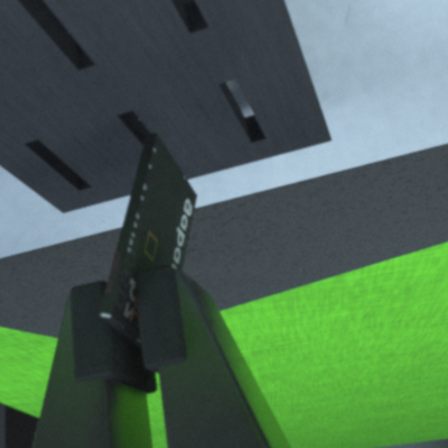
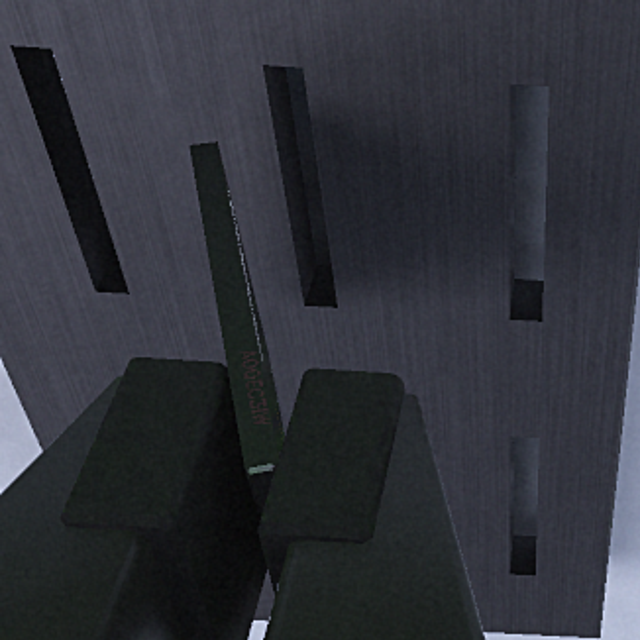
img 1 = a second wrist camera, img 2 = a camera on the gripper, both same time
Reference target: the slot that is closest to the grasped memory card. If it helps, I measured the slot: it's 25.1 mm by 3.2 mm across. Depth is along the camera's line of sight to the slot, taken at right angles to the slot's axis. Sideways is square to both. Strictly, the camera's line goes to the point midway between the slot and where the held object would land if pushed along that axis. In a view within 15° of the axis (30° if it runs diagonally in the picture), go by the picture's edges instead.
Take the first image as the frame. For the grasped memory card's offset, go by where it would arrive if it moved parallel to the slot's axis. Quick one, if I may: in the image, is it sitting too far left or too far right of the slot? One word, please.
right

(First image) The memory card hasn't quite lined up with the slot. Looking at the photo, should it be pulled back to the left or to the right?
It should be pulled back to the left.

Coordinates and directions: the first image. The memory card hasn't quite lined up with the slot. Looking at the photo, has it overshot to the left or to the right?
It has overshot to the right.

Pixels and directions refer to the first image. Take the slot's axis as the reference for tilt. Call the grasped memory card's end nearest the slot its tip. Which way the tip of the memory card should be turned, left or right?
It should be turned to the left.

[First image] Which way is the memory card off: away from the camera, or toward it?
toward

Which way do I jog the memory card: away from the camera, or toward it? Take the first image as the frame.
away
